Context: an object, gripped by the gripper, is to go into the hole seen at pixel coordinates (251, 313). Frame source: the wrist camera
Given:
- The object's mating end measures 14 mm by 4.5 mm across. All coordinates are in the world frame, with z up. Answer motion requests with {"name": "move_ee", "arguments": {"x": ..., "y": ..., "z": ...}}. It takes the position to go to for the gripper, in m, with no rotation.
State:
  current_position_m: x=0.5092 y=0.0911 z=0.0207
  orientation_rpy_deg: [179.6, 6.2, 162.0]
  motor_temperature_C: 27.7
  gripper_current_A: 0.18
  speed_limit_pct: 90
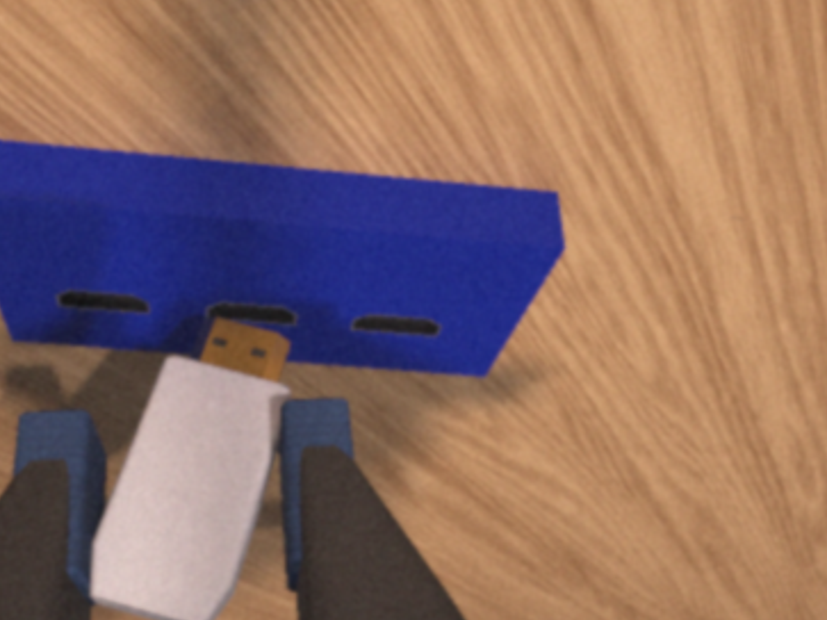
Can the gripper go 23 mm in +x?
{"name": "move_ee", "arguments": {"x": 0.5322, "y": 0.0911, "z": 0.0207}}

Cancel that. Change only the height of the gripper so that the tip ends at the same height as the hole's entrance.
{"name": "move_ee", "arguments": {"x": 0.5092, "y": 0.0911, "z": 0.0121}}
